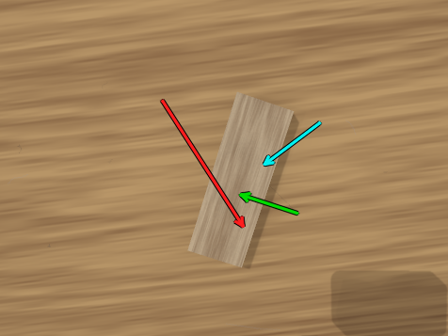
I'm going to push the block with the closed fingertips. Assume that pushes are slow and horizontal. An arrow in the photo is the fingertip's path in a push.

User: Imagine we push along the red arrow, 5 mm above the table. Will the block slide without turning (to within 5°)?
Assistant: No.
